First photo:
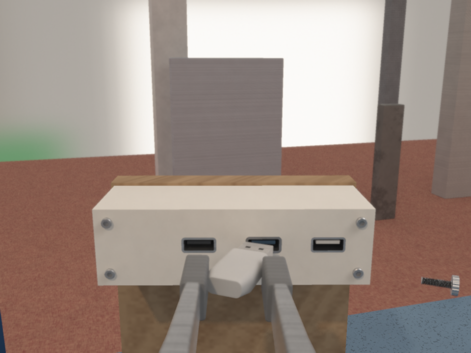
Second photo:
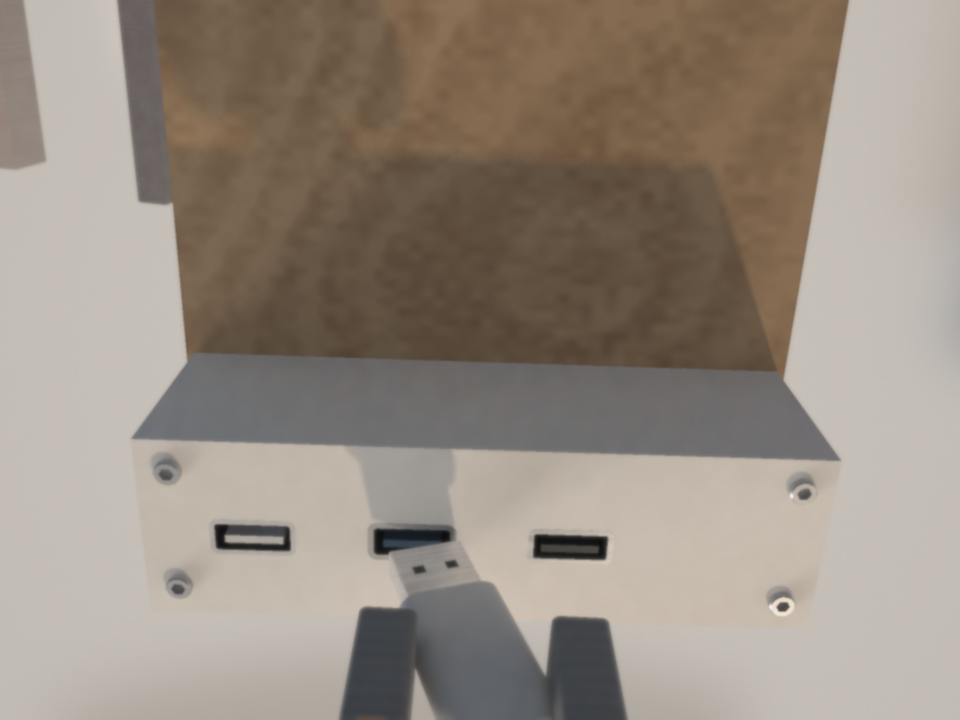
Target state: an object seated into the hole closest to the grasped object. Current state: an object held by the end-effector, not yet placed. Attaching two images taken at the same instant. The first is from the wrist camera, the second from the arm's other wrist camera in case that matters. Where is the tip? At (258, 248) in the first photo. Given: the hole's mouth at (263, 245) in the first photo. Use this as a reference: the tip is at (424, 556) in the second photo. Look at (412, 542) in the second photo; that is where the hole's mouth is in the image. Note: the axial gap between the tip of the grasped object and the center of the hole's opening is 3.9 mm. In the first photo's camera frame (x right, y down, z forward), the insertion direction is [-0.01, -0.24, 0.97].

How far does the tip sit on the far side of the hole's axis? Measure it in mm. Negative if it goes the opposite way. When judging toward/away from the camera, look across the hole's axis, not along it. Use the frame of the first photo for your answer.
-0.4
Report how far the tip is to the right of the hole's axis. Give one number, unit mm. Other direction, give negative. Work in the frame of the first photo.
-2.3
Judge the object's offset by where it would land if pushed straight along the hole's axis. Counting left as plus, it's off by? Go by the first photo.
2.3 mm
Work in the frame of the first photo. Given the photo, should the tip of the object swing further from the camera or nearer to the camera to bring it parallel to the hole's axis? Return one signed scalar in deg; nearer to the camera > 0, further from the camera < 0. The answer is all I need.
7
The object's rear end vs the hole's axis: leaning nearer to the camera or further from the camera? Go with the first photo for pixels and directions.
nearer
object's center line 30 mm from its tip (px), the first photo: (233, 277)
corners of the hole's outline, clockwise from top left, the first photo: (248, 239), (279, 239), (279, 251), (247, 251)
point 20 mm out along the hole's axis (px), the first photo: (267, 266)
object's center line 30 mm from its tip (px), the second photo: (488, 690)
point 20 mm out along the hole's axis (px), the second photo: (402, 620)
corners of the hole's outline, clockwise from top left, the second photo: (373, 527), (450, 530), (450, 556), (373, 554)
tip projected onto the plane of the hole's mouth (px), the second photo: (425, 542)
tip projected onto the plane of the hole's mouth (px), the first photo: (258, 245)
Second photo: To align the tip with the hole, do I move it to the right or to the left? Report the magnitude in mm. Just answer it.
left, 2.3 mm
